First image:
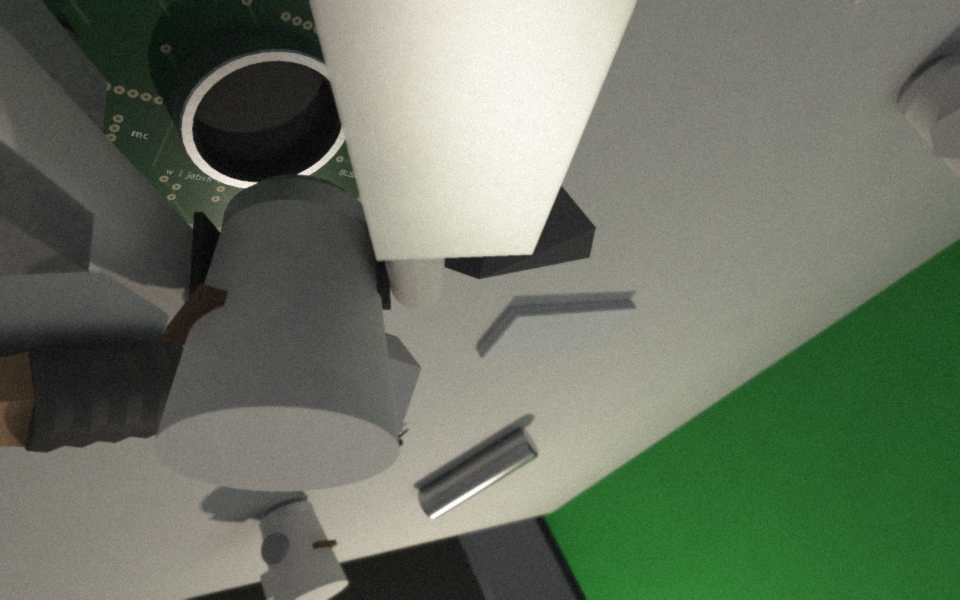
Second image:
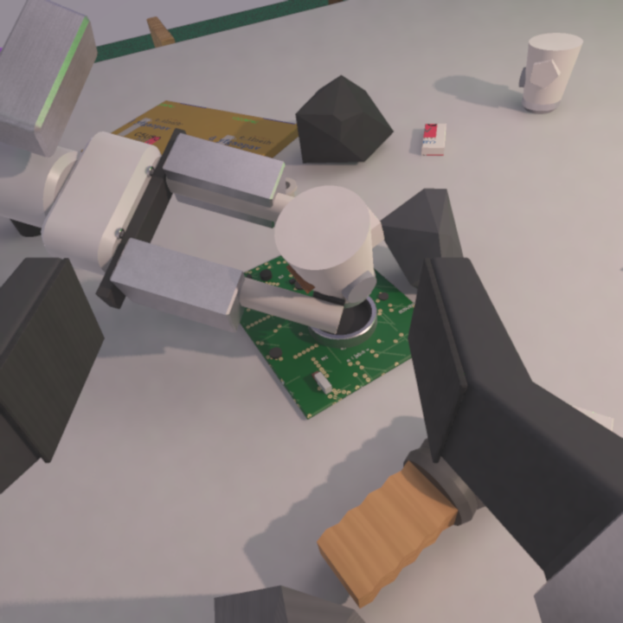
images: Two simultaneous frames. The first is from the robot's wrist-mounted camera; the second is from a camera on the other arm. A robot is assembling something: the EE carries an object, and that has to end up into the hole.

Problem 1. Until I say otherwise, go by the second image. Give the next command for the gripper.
Tilt the object's back end 9° right and 20° away from the camera, pivoting on its leading end. Shift the object 4 mm left and 3 mm away from the camera. Then push it straight in.
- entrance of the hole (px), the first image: (271, 126)
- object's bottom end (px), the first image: (302, 215)
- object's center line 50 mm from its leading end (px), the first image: (282, 443)
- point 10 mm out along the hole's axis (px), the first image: (285, 157)
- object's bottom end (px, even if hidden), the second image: (345, 283)
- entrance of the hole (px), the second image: (341, 311)
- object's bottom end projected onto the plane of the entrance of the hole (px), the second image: (348, 314)
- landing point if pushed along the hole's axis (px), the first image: (270, 142)
